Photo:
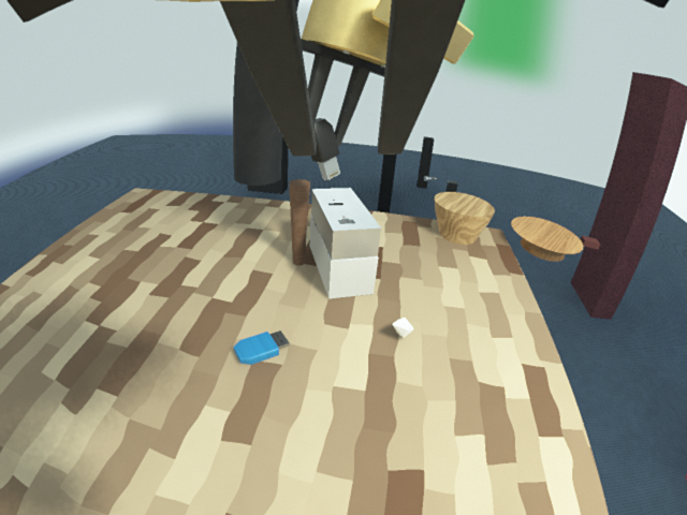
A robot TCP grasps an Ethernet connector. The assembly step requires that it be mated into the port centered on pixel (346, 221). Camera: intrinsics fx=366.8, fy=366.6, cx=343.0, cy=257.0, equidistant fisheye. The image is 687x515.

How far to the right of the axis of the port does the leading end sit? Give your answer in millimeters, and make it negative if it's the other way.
-13.1

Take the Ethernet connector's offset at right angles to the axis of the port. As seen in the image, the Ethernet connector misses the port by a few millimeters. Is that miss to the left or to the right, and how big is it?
To the left, 13.1 mm

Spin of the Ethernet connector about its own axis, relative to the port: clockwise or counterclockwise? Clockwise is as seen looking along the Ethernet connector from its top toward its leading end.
counterclockwise

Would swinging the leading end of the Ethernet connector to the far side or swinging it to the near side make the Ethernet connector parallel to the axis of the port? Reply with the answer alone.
near side

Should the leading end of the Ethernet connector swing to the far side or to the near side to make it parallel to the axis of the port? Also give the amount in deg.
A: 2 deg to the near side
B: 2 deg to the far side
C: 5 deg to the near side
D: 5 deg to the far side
C

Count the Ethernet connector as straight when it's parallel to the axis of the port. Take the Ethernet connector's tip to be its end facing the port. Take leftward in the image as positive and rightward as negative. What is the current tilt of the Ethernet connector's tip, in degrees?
-18°
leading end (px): [331, 176]
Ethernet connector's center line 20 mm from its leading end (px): [324, 150]
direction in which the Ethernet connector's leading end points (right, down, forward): [0.24, 0.79, 0.57]
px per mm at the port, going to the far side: 0.6
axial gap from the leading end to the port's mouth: 34.7 mm
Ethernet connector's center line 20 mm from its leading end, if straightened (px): [333, 149]
